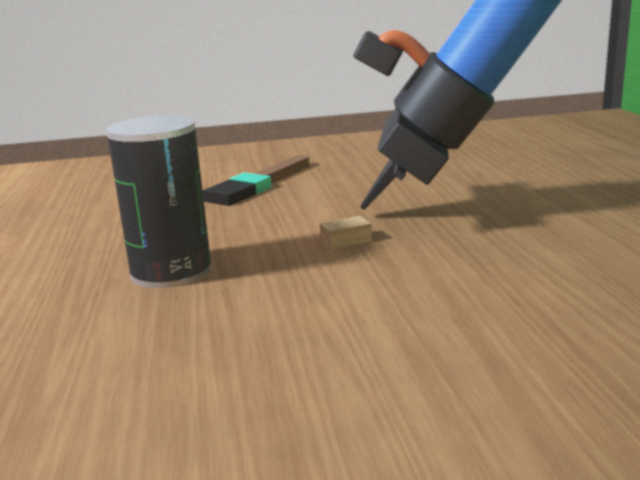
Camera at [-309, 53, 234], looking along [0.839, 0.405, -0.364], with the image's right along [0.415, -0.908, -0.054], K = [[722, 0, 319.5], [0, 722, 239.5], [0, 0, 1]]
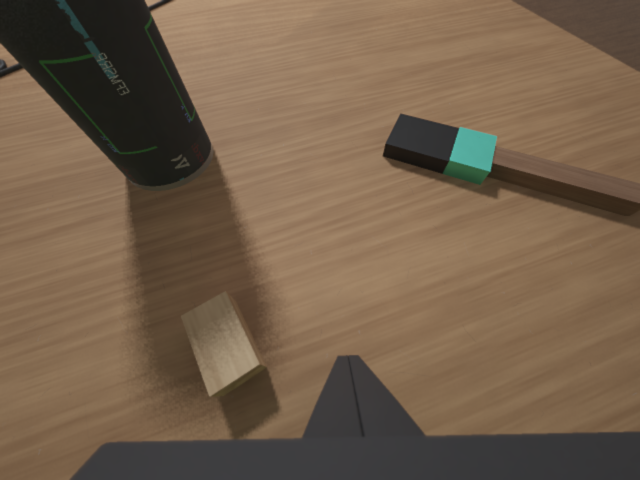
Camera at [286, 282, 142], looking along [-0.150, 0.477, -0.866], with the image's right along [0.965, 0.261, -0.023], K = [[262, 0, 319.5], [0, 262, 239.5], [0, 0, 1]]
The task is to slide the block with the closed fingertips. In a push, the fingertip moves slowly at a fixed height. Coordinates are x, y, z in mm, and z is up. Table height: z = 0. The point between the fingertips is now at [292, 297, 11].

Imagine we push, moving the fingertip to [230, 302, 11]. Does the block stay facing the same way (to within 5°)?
No.

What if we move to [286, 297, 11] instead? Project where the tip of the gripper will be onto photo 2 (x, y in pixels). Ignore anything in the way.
[335, 355]

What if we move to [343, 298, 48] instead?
[520, 390]
